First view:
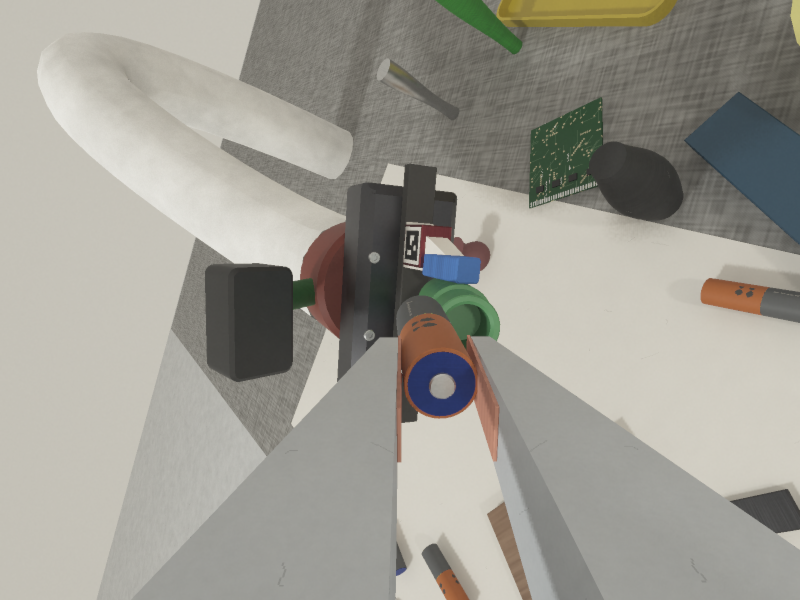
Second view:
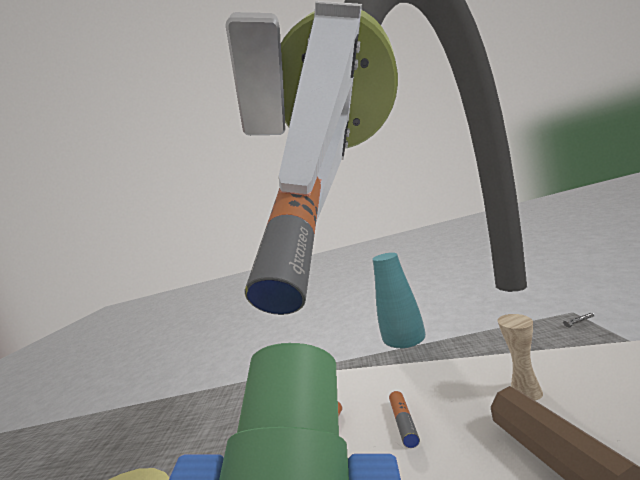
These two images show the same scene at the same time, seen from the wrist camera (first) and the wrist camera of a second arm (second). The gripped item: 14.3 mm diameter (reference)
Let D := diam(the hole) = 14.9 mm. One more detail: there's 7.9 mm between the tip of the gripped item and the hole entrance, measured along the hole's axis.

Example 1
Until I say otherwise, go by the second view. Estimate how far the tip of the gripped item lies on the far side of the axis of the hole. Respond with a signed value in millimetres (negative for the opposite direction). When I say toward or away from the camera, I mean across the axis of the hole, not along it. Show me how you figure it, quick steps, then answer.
The second view: tip at (274, 298), hole at (293, 362)
The first view: tip at (420, 318), hole at (467, 328)
Let g be the gap along the axis, d the offset away from the second view's camera, and s the offset to the right in the second view
s ≈ -6.1 mm
In the second view it looks 13.3 mm out along the axis: 0.91 g - 0.41 d - 0.02 s = 13.3
In the first view it looks -8.2 mm across the axis (right is positive): 0.8 d - 0.6 s = -8.2
Solving: g = 7.8 mm, d = -14.8 mm
Answer: -14.8
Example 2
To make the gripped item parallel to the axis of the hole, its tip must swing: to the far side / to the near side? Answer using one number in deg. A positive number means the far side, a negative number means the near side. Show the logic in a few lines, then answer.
Tip at (274, 298)
30 mm back along its center line: (293, 218)
If it were straight, that would be at (286, 218)
The difference has a component of 0.8 px to the near side
At about 2.54 px/mm, that's 0.8 / 2.54 = 0.3 mm
Its back end leans asin(0.3 / 30) = 1° that way, so its tip points to the far side
Answer: -1
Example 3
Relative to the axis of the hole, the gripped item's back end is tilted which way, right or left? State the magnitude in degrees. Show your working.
Tip at (274, 298)
30 mm back along its center line: (293, 218)
If it were straight, that would be at (286, 218)
The difference has a component of 6.8 px right
At about 3.24 px/mm, that's 6.8 / 3.24 = 2.1 mm
Its back end leans asin(2.1 / 30) = 4° that way, so its tip points left
Answer: 4° right
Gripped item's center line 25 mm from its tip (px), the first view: (428, 344)
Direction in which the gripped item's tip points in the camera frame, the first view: [-0.04, -0.21, 0.98]
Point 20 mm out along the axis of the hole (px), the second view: (298, 296)
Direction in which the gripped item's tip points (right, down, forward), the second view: [-0.07, 0.67, -0.74]
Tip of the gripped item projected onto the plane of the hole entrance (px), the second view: (270, 329)
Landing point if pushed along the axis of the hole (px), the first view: (418, 314)
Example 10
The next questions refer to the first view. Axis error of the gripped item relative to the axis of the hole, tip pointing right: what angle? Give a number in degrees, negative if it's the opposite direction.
0
